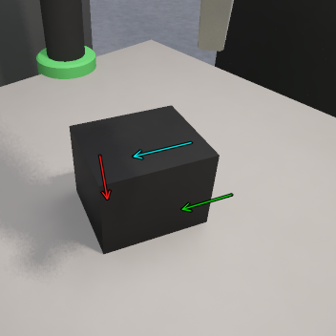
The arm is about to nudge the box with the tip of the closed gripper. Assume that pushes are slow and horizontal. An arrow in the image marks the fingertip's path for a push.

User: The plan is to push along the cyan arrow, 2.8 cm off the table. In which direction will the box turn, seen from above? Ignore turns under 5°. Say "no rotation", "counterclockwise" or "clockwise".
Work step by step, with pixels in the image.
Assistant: The push goes from (191, 142) to (133, 156).
In the image, it goes mostly left.
The center of mass is at (139, 175). Projected to the push's height, it's at (139, 183).
The push's line passes above the center of mass.
Pushing left, above the center of mass, turns it counterclockwise.
Answer: counterclockwise
